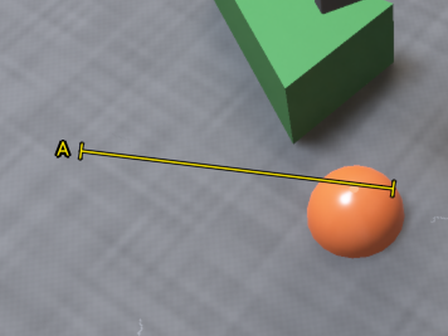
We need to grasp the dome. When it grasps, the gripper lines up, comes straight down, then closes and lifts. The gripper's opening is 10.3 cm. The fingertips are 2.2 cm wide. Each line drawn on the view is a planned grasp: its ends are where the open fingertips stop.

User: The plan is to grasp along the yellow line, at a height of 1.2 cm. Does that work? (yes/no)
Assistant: no
